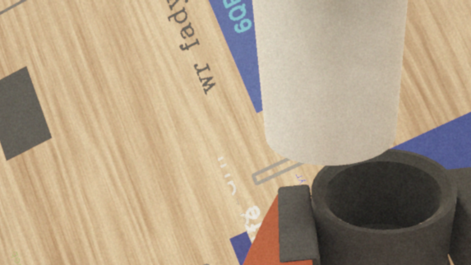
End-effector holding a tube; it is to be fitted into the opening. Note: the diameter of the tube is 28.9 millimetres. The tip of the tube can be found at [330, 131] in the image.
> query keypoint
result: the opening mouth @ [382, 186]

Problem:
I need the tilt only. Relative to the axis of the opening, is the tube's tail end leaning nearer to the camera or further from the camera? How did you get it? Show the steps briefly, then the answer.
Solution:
If it were straight, the tube would be seen about 61° from end-on
It's seen about 63° from end-on
Its tail end leans 63 - 61 = 2° further from the camera, so its tip points nearer to the camera
Answer: further
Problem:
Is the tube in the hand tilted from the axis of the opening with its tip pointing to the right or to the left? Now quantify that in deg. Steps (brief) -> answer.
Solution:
Tip at [330, 131]
20 mm back along its center line: [329, 39]
If it were straight, that would be at [325, 41]
The difference has a component of 3.9 px to the right
At about 5.09 px/mm, that's 3.9 / 5.09 = 0.8 mm
Its tail end leans asin(0.8 / 20) = 2° that way, so its tip points to the left
Answer: left, 2 degrees
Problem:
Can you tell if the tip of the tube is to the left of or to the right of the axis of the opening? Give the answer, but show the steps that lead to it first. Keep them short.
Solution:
Tip at [330, 131], opening at [382, 186]
Gap along the axis ≈ 17.7 mm
Pushed straight in, it lands at [333, 195]
Its miss has a component of 49.2 px to the left
Scale that way ≈ 4.07 px/mm
Offset = 49.2 / 4.07 = 12.1 mm
Answer: left
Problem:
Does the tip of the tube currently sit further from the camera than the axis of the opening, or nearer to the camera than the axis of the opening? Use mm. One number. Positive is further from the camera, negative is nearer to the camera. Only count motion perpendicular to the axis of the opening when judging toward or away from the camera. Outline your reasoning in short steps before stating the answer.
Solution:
Tip at [330, 131], opening at [382, 186]
Gap along the axis ≈ 17.7 mm
Pushed straight in, it lands at [333, 195]
Its miss has a component of 8.6 px nearer to the camera
Scale that way ≈ 2.39 px/mm
Offset = 8.6 / 2.39 = 3.6 mm
Answer: -3.6
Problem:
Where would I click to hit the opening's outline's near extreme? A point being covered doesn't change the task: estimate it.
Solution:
[385, 224]
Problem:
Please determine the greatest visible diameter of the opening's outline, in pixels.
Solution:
119 px
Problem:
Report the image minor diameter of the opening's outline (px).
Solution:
69 px
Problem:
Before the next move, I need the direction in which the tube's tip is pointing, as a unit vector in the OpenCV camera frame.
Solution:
[0.04, 0.78, 0.62]
